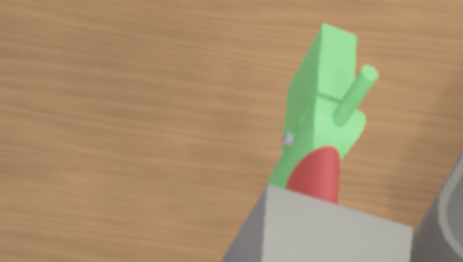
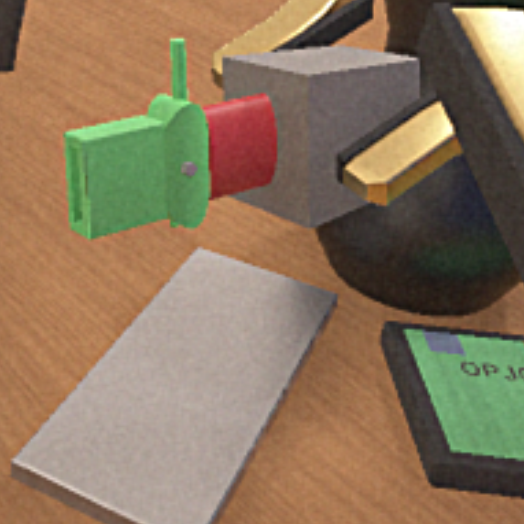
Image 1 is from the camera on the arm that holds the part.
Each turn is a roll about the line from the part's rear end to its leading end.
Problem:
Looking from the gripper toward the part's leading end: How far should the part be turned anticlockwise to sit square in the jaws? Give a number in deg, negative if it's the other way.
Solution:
22
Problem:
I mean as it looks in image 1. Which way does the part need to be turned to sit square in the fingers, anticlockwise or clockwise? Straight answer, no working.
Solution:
Anticlockwise
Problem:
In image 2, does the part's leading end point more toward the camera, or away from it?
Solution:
Toward
